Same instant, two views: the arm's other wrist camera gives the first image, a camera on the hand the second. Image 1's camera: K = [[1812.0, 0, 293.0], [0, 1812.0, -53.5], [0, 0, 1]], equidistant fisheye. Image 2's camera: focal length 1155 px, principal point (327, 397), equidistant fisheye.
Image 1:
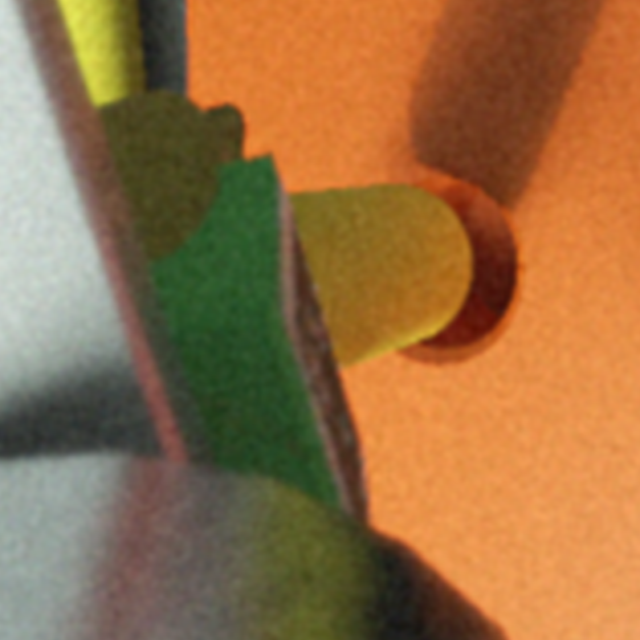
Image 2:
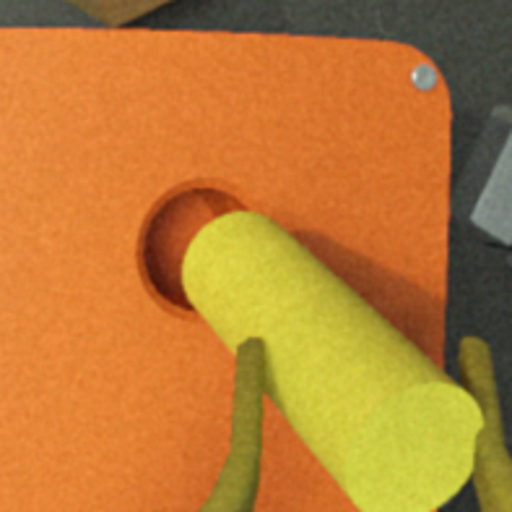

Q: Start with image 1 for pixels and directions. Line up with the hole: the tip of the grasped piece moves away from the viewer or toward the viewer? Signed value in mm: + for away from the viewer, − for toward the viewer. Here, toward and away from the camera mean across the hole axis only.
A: 1.6

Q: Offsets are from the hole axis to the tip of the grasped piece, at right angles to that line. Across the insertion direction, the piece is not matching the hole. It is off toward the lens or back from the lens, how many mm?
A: Toward the lens, 1.6 mm.

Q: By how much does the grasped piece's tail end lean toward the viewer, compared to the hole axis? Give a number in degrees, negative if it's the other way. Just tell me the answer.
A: 16
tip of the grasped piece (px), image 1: (392, 263)
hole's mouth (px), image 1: (434, 264)
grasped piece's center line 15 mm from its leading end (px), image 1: (349, 273)
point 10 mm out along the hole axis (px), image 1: (385, 273)
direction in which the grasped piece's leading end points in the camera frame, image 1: [0.33, 0.10, 0.94]
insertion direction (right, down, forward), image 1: [0.57, 0.06, 0.82]
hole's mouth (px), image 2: (206, 251)
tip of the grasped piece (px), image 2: (238, 267)
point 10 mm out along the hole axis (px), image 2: (228, 257)
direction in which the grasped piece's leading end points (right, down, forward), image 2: [-0.41, -0.46, 0.79]
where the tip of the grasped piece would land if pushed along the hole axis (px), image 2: (213, 259)
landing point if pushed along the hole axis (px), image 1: (445, 254)

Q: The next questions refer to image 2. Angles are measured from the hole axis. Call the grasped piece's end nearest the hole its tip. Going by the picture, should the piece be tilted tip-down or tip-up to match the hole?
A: tip-down

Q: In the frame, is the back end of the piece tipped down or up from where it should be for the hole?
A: down
